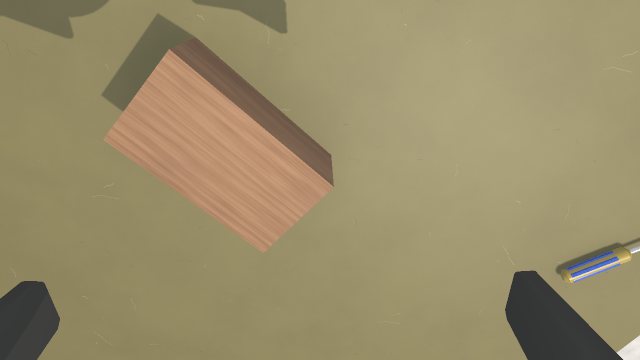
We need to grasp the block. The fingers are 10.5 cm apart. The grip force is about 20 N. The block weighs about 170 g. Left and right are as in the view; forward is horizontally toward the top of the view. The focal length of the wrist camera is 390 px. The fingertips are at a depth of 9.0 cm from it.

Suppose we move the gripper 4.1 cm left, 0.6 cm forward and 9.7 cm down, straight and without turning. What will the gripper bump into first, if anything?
Nothing

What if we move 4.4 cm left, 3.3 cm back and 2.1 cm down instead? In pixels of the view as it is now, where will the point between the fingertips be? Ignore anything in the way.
(151, 329)

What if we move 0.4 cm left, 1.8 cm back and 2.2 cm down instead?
(276, 288)

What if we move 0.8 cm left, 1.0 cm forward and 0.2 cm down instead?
(241, 257)

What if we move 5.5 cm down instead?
(293, 186)

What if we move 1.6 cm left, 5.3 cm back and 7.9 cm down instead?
(265, 262)

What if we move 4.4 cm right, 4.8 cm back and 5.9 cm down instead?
(402, 281)

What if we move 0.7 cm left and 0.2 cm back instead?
(249, 303)
